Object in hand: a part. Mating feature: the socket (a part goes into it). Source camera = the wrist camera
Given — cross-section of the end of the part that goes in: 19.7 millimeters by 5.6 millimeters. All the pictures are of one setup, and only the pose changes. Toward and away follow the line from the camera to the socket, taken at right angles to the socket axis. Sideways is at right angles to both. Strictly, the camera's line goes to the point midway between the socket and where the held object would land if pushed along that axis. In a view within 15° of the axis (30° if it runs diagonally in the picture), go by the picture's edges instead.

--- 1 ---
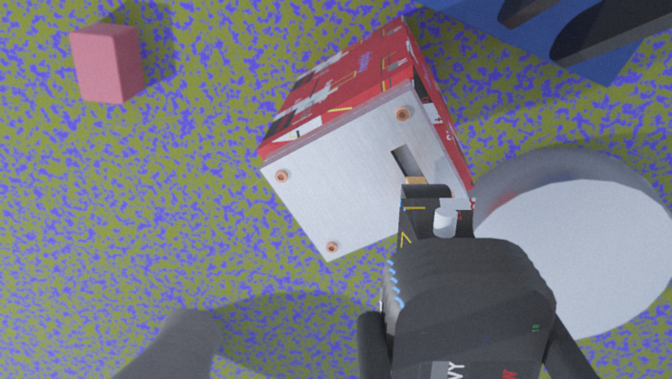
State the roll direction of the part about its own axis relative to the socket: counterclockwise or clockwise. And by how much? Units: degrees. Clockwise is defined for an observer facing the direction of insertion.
Clockwise, 31 degrees

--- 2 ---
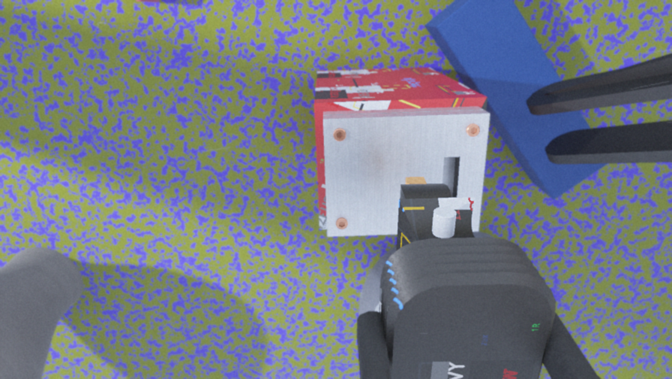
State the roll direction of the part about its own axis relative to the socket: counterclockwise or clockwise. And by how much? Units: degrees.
Clockwise, 1 degree

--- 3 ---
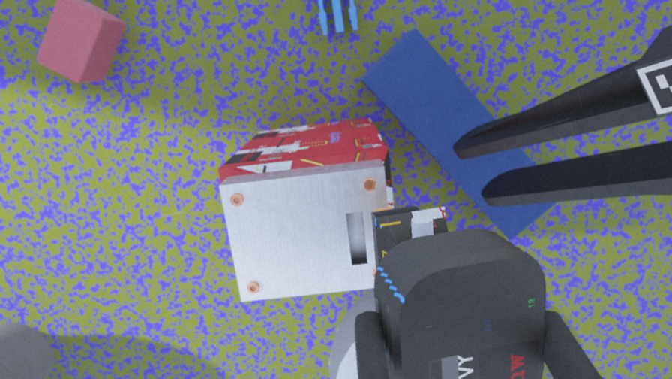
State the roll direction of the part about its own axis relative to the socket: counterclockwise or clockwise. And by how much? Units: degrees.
Clockwise, 1 degree
